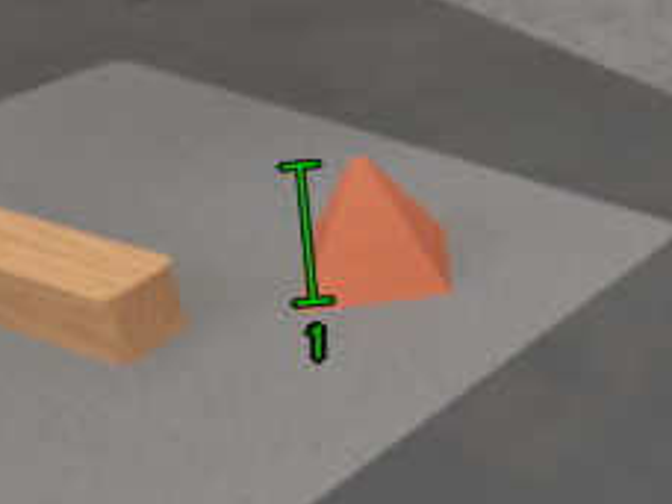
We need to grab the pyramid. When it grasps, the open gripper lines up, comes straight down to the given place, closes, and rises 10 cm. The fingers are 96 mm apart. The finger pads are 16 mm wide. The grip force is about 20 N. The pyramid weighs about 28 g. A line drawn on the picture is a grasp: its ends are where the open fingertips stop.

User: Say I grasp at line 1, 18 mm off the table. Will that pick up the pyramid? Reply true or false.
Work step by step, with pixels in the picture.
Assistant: Open fingertips: (299, 165) and (313, 302)
Way in: clear.
The fingers overlap it by 6 mm from their tips.
They only catch its edge, so the first finger pushes it aside.
Answer: false
